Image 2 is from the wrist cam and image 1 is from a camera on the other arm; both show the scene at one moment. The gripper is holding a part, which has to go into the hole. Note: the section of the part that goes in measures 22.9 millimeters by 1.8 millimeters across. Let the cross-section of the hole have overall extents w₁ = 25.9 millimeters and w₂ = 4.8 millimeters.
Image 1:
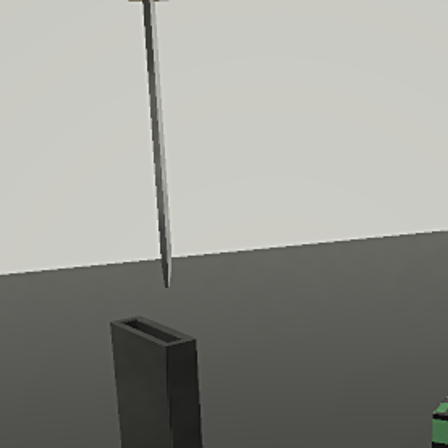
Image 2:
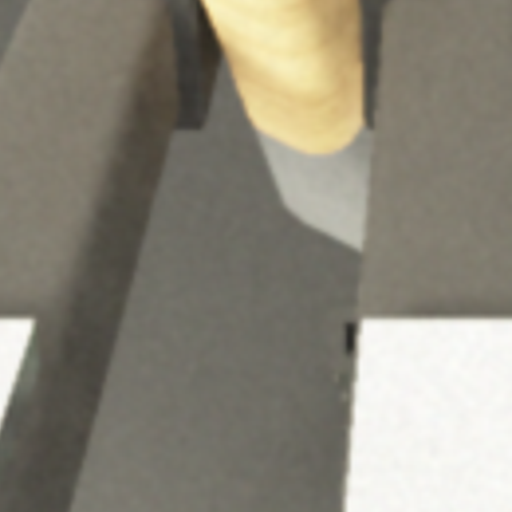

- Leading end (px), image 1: (168, 279)
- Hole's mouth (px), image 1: (151, 330)
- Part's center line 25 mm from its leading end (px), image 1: (162, 192)
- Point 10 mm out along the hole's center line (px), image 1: (148, 295)
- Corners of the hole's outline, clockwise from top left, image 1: (121, 322), (136, 319), (183, 338), (168, 342)
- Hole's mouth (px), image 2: (426, 328)
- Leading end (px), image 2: (355, 244)
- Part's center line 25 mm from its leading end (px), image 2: (344, 203)
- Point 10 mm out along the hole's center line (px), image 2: (425, 316)
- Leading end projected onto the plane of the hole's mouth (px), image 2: (359, 260)
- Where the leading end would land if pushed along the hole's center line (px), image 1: (170, 315)
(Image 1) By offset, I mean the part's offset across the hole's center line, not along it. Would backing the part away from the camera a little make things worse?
Yes
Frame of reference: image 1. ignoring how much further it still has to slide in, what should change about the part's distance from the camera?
make it closer
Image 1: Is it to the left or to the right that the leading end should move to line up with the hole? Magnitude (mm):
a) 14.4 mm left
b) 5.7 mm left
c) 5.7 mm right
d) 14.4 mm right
b
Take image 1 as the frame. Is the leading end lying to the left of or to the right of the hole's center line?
Right
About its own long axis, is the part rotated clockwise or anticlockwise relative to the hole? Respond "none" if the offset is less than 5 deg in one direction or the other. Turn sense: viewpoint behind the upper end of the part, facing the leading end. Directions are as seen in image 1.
Clockwise
